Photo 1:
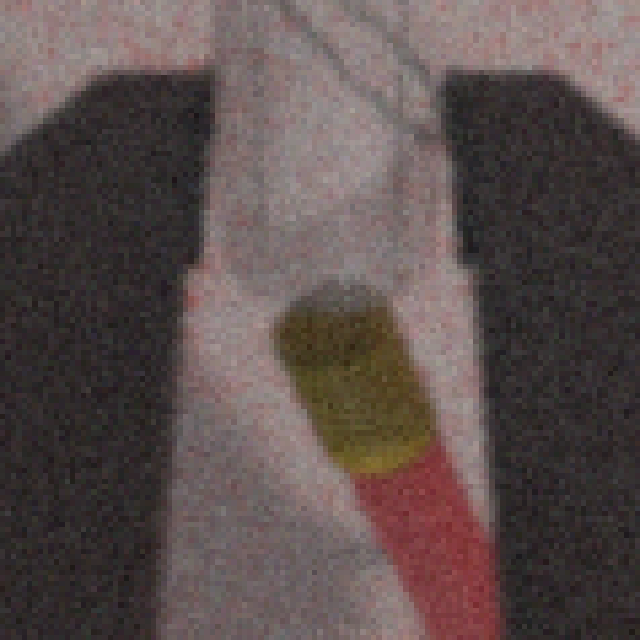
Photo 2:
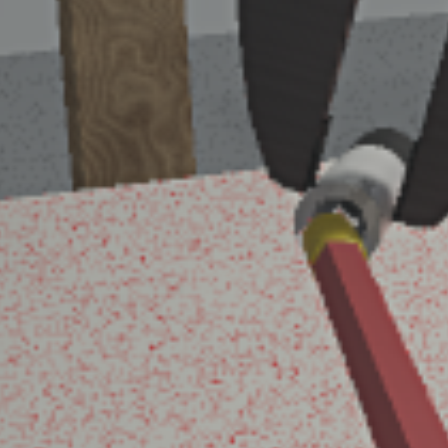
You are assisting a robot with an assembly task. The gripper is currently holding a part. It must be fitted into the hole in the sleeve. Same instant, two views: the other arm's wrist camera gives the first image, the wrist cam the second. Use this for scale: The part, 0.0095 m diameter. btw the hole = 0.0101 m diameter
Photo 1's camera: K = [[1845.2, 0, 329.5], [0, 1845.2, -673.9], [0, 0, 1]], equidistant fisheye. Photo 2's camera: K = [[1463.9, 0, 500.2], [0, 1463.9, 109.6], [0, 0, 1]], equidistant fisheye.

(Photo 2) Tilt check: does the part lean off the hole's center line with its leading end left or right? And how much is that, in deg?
18 degrees left
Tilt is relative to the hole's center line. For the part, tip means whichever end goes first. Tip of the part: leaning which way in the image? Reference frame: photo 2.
Left
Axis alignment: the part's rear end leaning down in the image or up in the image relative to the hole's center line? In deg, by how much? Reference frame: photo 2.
5 degrees down
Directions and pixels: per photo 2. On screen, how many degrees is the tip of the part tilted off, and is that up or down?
5°, up
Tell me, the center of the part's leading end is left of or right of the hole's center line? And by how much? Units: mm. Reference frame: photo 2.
0.0 mm
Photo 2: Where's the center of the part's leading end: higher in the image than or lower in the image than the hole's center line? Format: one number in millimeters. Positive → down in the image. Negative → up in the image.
0.2
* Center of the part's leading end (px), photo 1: (326, 316)
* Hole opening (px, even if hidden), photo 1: (327, 239)
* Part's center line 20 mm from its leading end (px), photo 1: (402, 475)
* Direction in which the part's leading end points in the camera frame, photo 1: [-0.30, -0.93, -0.22]
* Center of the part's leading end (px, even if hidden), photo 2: (328, 237)
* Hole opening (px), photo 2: (337, 225)
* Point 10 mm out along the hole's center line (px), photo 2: (327, 239)
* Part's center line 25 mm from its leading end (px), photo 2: (349, 288)
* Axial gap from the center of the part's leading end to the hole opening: 8.2 mm
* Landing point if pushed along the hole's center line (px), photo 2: (337, 226)
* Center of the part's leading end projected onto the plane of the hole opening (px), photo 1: (328, 238)
